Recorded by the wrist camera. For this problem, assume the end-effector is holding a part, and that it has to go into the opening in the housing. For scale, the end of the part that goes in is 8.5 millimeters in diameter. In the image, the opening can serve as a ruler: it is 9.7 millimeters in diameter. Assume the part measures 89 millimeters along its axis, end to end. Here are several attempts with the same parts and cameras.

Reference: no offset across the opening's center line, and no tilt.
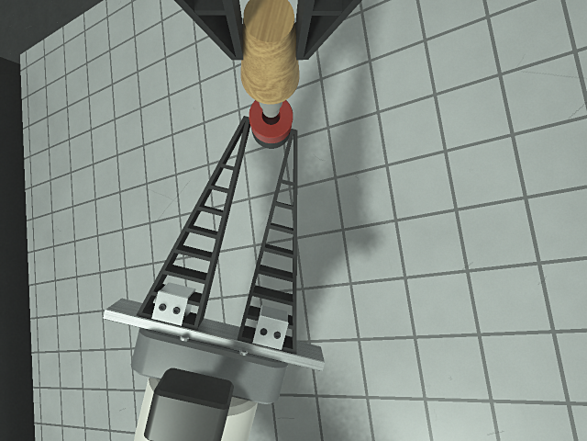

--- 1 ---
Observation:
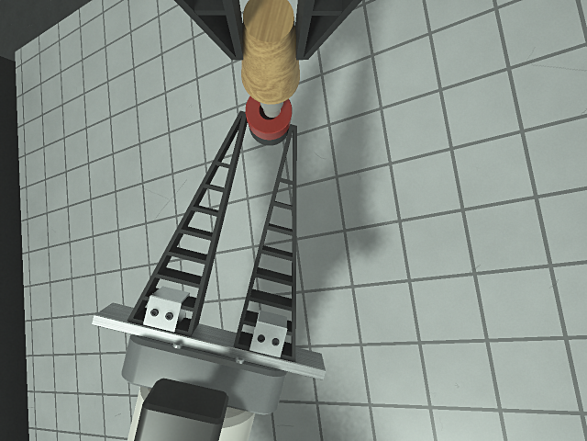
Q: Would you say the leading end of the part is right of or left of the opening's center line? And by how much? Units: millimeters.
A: right, 1.7 mm

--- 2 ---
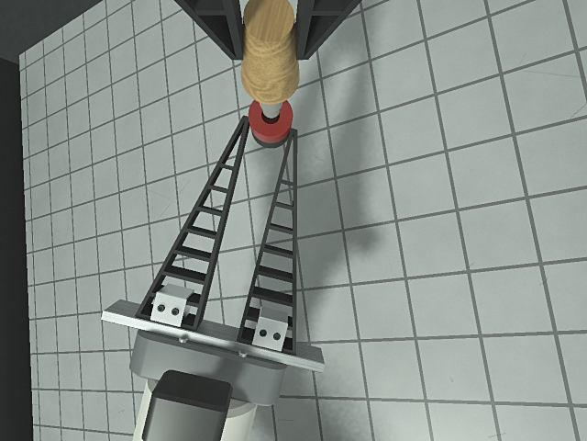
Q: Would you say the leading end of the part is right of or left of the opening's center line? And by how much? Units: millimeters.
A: right, 0.4 mm

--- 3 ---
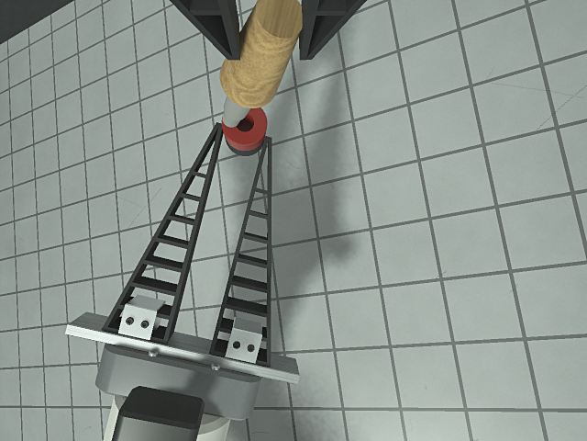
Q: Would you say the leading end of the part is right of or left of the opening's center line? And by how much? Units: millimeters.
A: left, 6.6 mm

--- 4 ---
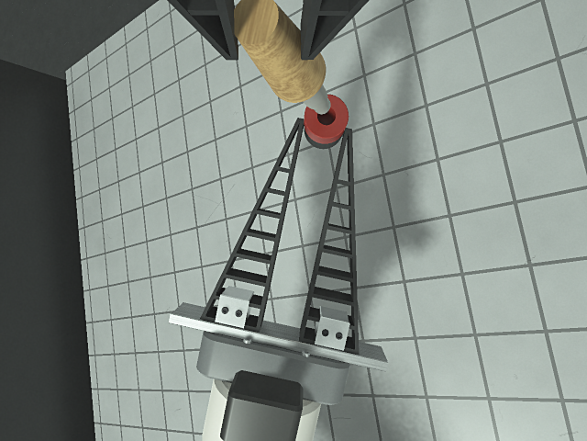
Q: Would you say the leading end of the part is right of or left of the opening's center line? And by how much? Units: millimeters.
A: left, 3.0 mm

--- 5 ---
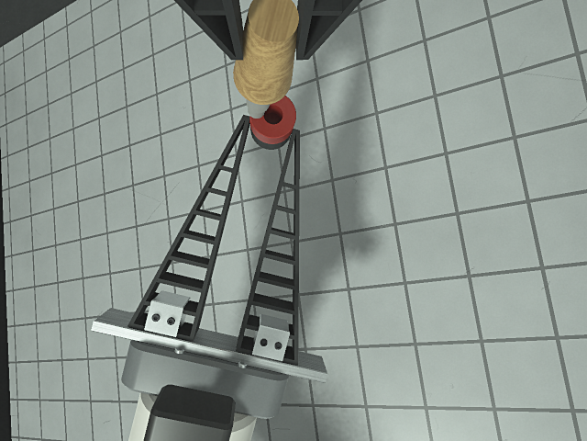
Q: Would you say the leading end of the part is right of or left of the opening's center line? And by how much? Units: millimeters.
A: left, 8.4 mm

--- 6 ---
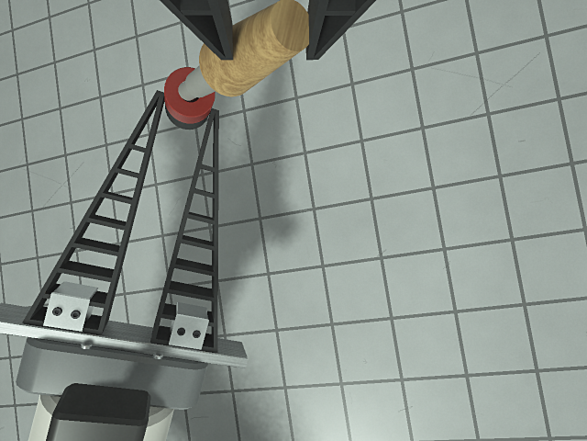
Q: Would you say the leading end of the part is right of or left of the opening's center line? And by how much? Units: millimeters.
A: left, 1.4 mm
